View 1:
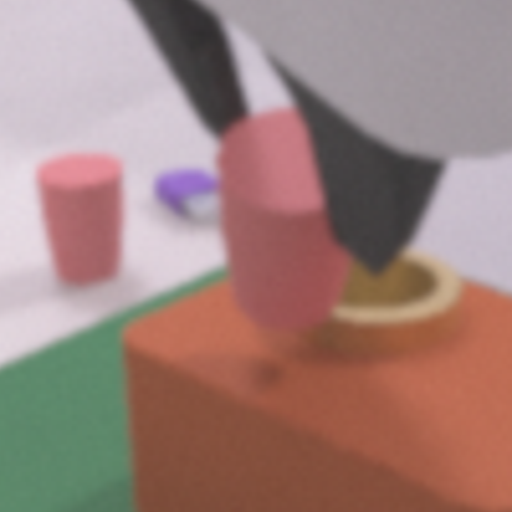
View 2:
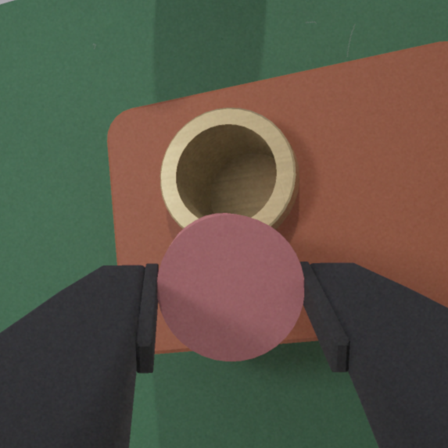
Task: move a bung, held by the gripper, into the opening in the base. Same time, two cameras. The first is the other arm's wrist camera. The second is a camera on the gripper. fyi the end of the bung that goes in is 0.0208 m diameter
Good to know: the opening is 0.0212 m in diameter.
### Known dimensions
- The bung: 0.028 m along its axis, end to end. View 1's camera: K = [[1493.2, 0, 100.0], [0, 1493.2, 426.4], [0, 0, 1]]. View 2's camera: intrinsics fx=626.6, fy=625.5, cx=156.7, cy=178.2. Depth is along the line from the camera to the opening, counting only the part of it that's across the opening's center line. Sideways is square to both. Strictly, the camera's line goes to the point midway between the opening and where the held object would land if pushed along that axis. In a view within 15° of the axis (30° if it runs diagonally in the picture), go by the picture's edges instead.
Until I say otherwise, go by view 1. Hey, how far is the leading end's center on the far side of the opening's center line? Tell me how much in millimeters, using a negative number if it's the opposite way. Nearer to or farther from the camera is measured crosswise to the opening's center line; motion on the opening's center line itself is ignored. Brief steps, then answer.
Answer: View 1: leading end at (286, 291), opening at (373, 281)
View 2: leading end at (219, 262), opening at (224, 174)
Let g be the gap along the axis, d the offset away from view 1's camera, and s the offset to the right in view 1
s ≈ -13.9 mm
In view 1 it looks -1.6 mm out along the axis: 0.9 g + 0.44 d + 0.01 s = -1.6
In view 2 it looks -9.7 mm out along the axis: 0.3 g + 0.95 d - 0.02 s = -9.7
Solving: g = 4.2 mm, d = -11.8 mm
Final answer: -11.8

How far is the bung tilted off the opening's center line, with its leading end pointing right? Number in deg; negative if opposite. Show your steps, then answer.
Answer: Leading end at (286, 291)
20 mm back along its center line: (290, 198)
If it were straight, that would be at (285, 172)
The difference has a component of 6.8 px right
At about 6.74 px/mm, that's 6.8 / 6.74 = 1.0 mm
Its back end leans asin(1.0 / 20) = 3° that way, so its leading end points left
Final answer: -3

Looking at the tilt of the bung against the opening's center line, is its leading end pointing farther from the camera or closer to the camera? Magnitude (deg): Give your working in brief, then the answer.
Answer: If it were straight, the bung would be seen about 64° from end-on
It's seen about 43° from end-on
Its back end leans 64 - 43 = 21° closer to the camera, so its leading end points farther from the camera
Final answer: 21° farther
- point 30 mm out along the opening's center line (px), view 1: (377, 105)
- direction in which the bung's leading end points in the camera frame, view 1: [0.07, 0.61, 0.79]
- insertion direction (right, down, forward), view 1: [0.07, 0.85, 0.52]
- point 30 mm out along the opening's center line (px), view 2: (180, 139)
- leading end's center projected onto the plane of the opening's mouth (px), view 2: (224, 263)
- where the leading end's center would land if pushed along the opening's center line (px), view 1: (286, 314)

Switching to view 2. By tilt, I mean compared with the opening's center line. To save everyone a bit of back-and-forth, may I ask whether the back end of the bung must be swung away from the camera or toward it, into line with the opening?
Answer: Away

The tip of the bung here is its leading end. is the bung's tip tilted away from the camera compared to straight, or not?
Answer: yes
